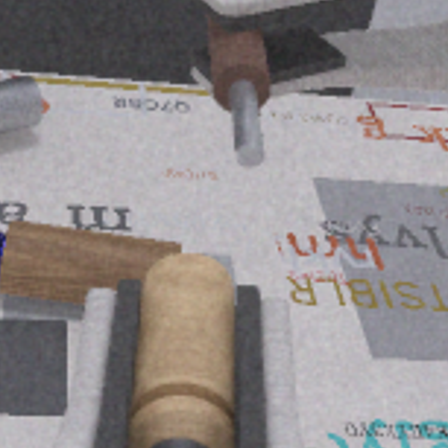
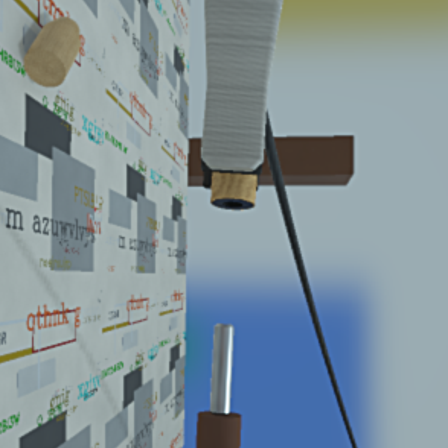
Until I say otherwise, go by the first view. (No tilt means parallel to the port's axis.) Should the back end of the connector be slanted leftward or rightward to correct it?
It should be slanted rightward.
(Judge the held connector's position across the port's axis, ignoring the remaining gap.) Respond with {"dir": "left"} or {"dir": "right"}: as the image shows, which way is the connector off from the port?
{"dir": "right"}
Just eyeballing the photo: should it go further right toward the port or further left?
It should go further left.
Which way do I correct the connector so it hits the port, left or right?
left
